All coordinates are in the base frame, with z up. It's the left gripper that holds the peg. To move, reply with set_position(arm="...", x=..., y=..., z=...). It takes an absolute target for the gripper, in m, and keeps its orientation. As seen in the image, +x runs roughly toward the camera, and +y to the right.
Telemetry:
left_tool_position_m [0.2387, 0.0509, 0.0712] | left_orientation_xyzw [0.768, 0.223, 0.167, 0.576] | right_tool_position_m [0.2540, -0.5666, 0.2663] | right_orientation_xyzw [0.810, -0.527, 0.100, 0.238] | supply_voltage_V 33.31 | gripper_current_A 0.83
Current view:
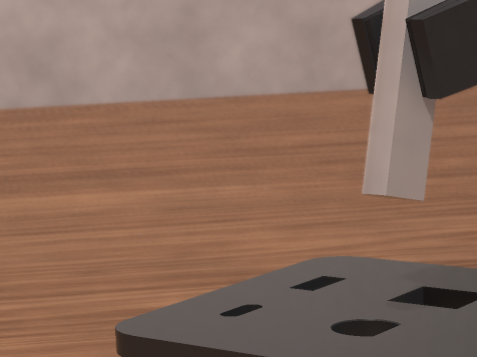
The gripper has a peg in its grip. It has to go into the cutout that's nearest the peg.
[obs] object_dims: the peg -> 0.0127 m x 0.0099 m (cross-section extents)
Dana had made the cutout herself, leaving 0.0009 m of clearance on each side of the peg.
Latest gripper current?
0.83 A

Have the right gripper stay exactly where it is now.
set_position(arm="right", x=0.2540, y=-0.5666, z=0.2663)
